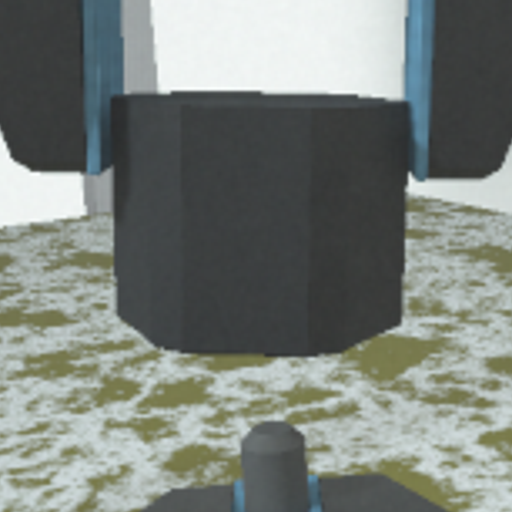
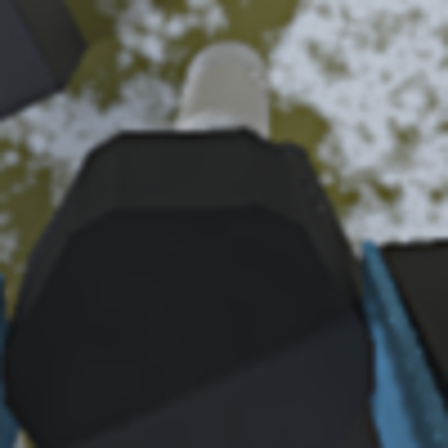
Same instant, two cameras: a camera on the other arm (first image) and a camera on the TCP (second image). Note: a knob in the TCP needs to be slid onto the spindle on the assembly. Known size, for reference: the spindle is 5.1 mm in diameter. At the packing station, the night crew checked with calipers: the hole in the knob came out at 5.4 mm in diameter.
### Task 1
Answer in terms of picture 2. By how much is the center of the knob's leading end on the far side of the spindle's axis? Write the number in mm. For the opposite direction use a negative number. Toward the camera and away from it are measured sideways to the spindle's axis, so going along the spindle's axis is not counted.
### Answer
-3.5
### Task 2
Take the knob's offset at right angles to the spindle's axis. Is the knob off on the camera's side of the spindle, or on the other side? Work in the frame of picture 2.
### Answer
the camera's side
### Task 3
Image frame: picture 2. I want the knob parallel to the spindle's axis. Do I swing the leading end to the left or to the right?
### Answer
Right
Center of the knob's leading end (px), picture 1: [260, 318]
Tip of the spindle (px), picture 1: [271, 427]
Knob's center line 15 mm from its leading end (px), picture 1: [261, 127]
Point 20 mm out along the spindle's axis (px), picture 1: [254, 170]
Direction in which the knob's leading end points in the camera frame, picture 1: [-0.02, 0.97, 0.22]
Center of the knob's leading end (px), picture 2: [186, 266]
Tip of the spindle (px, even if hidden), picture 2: [203, 272]
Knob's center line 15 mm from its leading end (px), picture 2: [189, 357]
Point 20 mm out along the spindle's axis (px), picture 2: [187, 391]
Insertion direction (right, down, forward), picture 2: [0.01, -0.17, 0.99]
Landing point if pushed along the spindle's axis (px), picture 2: [193, 228]
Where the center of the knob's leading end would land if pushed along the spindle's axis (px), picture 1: [266, 411]
